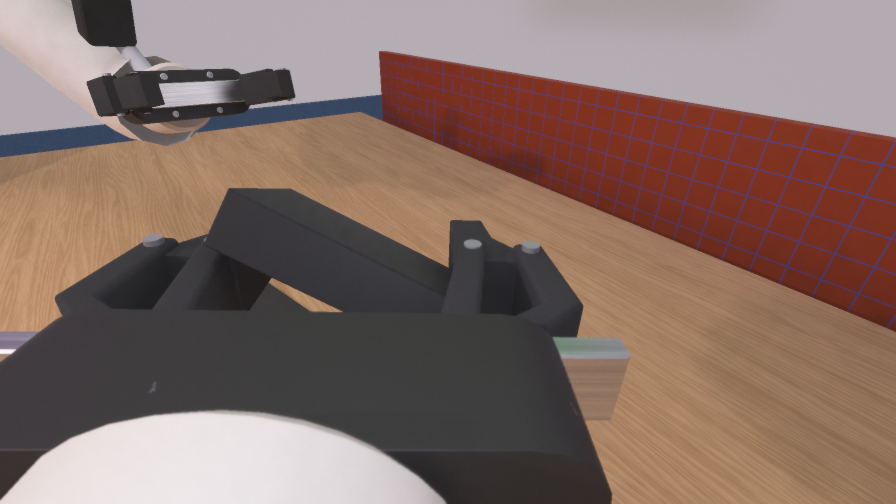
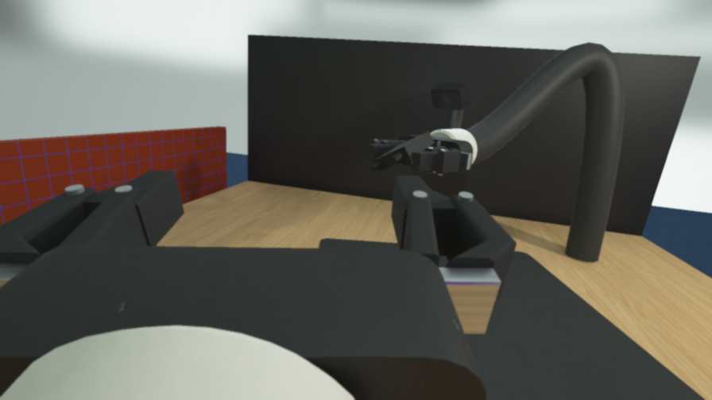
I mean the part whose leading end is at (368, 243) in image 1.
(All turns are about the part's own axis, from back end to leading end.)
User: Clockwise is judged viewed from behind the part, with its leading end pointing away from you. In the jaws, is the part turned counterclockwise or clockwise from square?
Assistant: Clockwise
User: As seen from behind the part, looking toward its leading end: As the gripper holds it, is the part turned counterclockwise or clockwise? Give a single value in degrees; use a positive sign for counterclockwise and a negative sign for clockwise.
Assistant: -26
